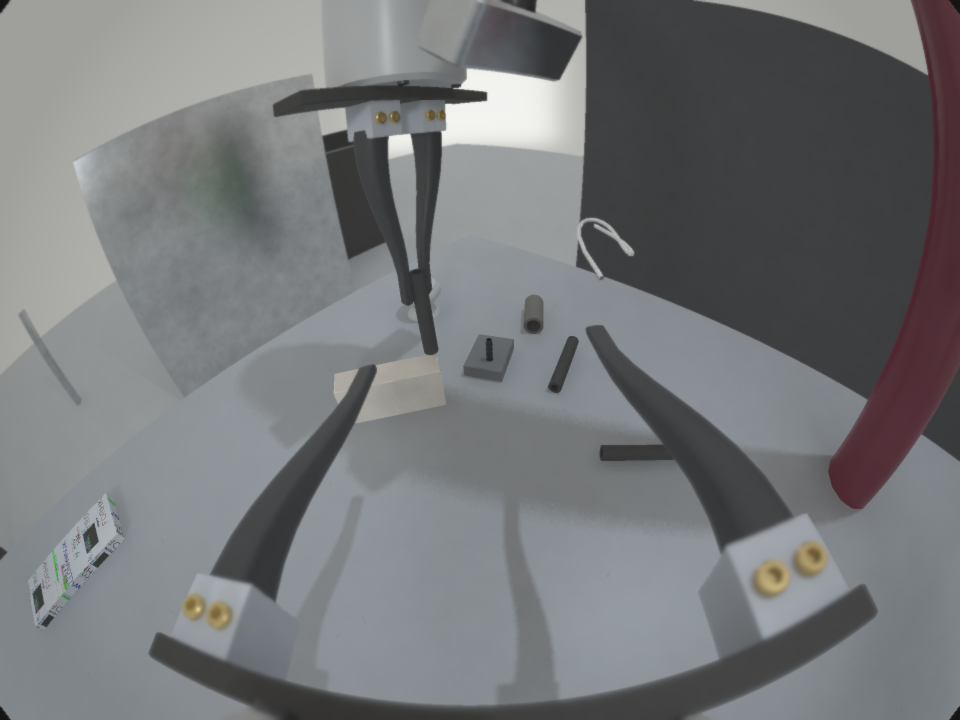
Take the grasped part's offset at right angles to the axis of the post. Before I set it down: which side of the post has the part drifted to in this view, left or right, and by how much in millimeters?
Left, 36.7 millimeters
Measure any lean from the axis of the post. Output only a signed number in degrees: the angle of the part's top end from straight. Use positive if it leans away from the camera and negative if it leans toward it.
2
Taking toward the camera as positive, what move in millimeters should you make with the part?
-13.2 mm
